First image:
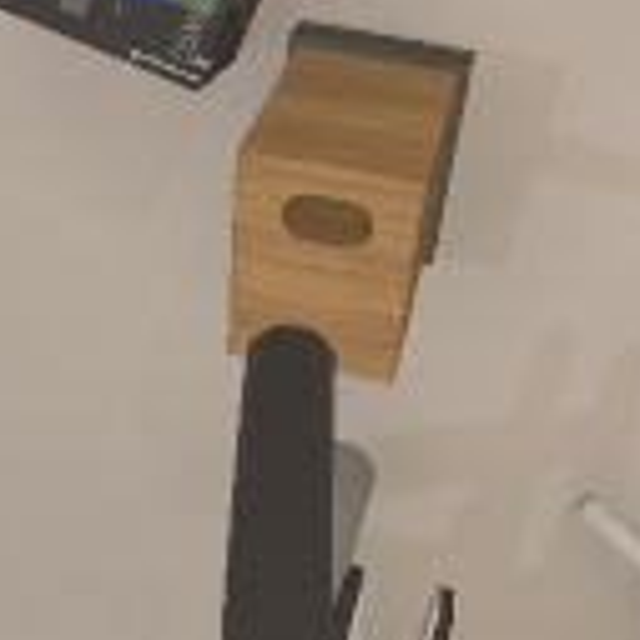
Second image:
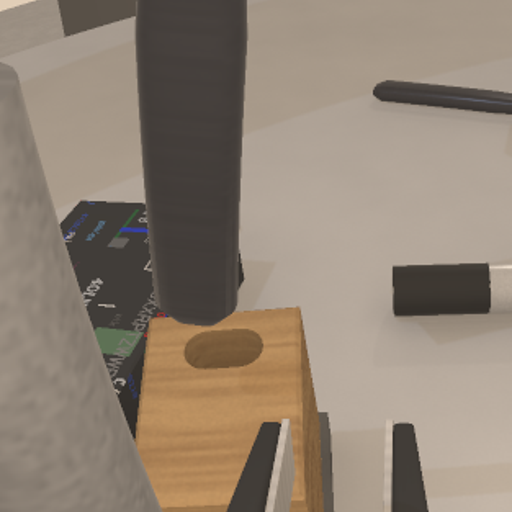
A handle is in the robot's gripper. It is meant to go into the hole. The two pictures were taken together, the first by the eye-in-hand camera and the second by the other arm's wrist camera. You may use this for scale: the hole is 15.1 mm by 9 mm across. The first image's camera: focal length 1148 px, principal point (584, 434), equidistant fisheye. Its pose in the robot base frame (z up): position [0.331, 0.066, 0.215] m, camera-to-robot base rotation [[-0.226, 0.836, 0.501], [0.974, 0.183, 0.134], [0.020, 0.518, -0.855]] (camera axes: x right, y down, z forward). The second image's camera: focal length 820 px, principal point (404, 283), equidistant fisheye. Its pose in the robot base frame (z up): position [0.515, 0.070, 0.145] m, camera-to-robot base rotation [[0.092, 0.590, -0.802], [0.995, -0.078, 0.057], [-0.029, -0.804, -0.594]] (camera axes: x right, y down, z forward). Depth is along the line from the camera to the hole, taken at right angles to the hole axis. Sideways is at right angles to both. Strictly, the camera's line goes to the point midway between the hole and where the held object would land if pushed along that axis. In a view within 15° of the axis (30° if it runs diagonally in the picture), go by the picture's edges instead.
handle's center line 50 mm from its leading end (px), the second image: (190, 55)
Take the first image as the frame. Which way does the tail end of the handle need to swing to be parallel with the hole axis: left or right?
left
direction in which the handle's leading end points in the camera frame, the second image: [-0.17, 0.64, 0.75]
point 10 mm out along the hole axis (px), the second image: (213, 314)
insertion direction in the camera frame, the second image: [0.01, 0.67, 0.75]
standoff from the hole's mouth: 19.7 mm
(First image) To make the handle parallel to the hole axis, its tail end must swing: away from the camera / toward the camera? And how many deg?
0°
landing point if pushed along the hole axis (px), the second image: (219, 384)
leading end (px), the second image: (196, 314)
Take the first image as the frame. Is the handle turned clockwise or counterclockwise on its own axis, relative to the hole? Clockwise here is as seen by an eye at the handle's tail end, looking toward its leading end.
clockwise
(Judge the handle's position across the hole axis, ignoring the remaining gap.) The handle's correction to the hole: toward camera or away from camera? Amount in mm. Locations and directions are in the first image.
Toward camera, 8.0 mm.
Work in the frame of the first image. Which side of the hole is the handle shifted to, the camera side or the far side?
The far side, 8.0 mm.
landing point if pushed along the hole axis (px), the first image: (320, 262)
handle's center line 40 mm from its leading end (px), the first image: (280, 550)
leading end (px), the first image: (292, 336)
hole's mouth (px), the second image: (223, 348)
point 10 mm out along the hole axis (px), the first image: (313, 256)
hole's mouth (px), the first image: (327, 221)
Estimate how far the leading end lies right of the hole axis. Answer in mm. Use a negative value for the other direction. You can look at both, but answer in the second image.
-2.7
